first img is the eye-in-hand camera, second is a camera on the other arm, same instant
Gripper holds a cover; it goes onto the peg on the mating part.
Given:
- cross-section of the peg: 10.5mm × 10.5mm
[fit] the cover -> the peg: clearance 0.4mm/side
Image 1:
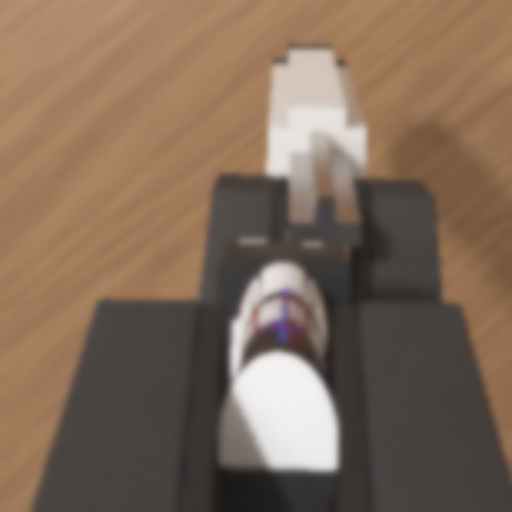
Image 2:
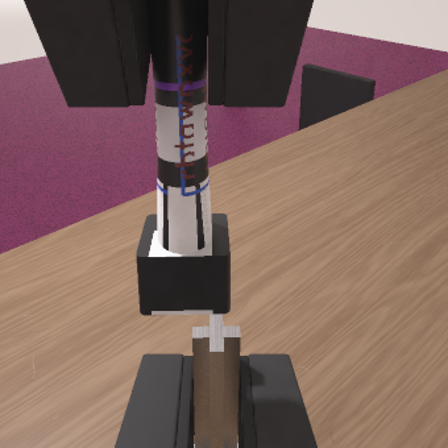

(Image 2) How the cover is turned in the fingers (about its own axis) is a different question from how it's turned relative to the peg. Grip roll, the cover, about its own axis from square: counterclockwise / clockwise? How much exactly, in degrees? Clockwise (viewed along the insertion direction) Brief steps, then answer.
Across its leading end, its midline runs from [144, 289] to [228, 287]
Square in the fingers, that would run from [144, 289] to [228, 287]
So it's rolled about 0°
Final answer: 0°
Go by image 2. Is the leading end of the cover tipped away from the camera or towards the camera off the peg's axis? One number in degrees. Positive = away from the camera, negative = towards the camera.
-8
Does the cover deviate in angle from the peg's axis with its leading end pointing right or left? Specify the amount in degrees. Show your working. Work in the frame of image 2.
Leading end at [186, 288]
50 mm back along its center line: [178, 30]
If it were straight, that would be at [179, 36]
The difference has a component of 2.1 px left
At about 6.22 px/mm, that's 2.1 / 6.22 = 0.3 mm
Its back end leans asin(0.3 / 50) = 0° that way
Final answer: 0°
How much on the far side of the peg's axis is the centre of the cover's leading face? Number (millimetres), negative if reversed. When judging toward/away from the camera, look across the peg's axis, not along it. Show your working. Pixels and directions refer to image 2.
Image 2: leading end at [186, 288], peg at [216, 331]
Image 1: leading end at [283, 309], peg at [325, 234]
Let g be the gap along the axis, d the offset away from image 2's camera, and s the offset to the right in image 2
s ≈ -6.0 mm
In image 2 it looks 7.8 mm out along the axis: 0.68 g + 0.73 d + 0.03 s = 7.8
In image 1 it looks 8.5 mm out along the axis: 0.27 g - 0.96 d + 0.1 s = 8.5
Solving: g = 16.8 mm, d = -4.7 mm
Final answer: -4.7
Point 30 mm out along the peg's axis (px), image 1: [333, 307]
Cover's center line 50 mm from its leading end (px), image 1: [278, 427]
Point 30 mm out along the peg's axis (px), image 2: [216, 217]
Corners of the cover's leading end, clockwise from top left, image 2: [149, 266], [227, 264], [230, 315], [138, 316]
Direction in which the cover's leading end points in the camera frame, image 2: [0.01, 0.96, 0.28]
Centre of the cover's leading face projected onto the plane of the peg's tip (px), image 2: [188, 350]
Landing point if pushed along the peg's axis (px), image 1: [284, 268]
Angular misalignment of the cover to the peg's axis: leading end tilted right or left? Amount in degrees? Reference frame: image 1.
0°
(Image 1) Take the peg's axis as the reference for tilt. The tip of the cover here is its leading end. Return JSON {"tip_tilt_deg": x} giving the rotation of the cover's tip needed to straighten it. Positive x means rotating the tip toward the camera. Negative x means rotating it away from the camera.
{"tip_tilt_deg": 8}
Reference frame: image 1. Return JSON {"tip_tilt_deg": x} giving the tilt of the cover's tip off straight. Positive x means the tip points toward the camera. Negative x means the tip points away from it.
{"tip_tilt_deg": -8}
